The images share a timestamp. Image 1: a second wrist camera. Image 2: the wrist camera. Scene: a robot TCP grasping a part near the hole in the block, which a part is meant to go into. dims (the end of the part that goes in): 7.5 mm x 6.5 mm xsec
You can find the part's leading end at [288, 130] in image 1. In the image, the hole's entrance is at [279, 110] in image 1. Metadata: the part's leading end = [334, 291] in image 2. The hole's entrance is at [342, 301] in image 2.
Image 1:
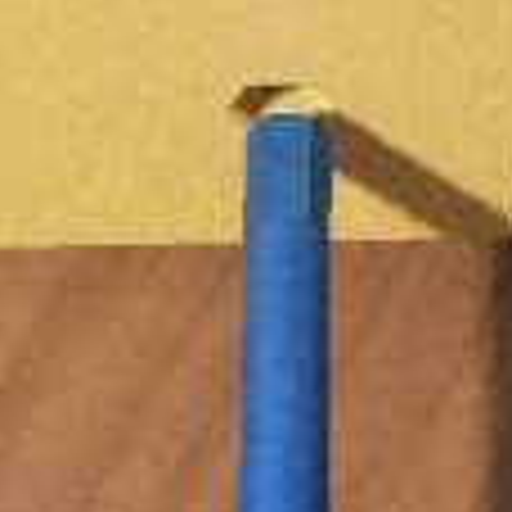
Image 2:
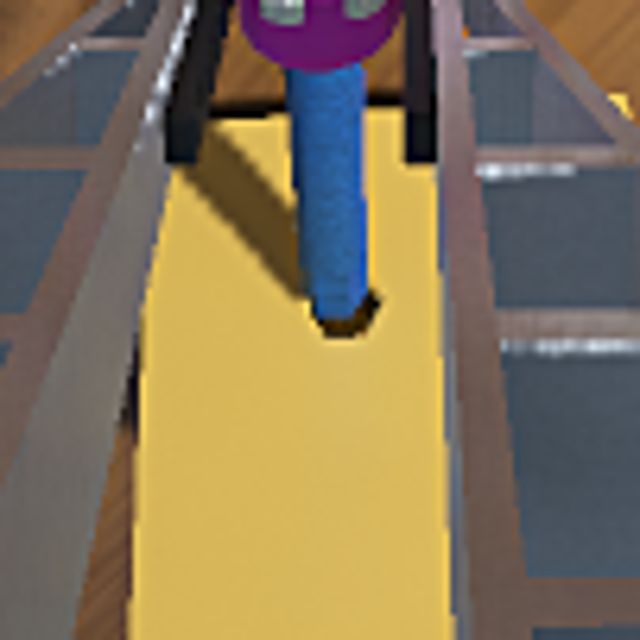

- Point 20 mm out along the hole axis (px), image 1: [274, 325]
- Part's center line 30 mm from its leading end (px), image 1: [284, 463]
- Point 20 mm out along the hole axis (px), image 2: [338, 210]
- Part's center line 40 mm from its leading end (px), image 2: [323, 77]
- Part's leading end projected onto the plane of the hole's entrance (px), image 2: [335, 298]
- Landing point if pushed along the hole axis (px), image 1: [288, 112]
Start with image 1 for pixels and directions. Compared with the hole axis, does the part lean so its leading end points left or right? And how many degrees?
Left, 0.4 degrees
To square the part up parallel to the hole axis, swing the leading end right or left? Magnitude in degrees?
Right, 0.4 degrees
